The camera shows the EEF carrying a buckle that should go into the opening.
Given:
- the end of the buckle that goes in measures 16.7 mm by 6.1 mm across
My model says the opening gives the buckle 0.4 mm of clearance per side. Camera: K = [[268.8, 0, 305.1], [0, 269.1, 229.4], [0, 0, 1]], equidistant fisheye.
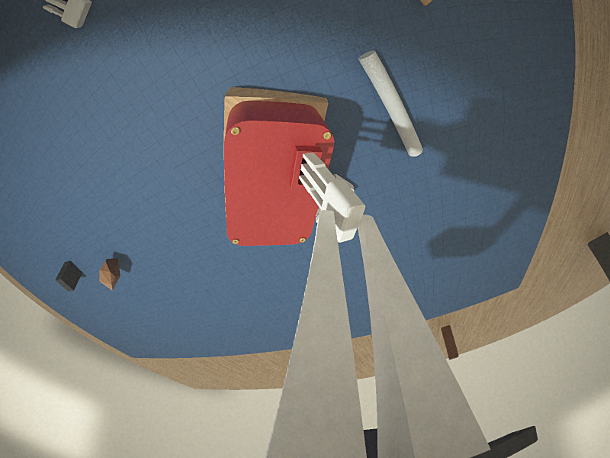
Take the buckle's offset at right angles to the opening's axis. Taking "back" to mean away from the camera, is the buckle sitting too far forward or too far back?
too far forward
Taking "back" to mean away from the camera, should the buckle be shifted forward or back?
back
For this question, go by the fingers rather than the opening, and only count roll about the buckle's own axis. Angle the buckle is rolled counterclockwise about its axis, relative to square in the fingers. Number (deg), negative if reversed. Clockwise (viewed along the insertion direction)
-1
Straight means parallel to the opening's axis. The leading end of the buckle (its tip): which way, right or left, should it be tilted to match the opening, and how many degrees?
Right, 13°
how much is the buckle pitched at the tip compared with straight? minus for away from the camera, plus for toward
+7°
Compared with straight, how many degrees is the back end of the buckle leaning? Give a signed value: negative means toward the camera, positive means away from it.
+7°
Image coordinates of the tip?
(306, 165)
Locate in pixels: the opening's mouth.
(306, 171)
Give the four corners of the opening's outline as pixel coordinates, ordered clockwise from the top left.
(302, 157), (315, 157), (309, 184), (297, 184)
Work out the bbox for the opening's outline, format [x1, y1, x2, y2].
[297, 157, 315, 184]
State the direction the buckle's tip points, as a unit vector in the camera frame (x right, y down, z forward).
[-0.42, -0.70, 0.58]
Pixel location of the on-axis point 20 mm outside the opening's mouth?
(314, 194)
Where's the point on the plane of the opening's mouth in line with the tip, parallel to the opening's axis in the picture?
(304, 161)
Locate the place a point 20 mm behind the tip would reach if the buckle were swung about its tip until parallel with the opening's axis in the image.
(314, 189)
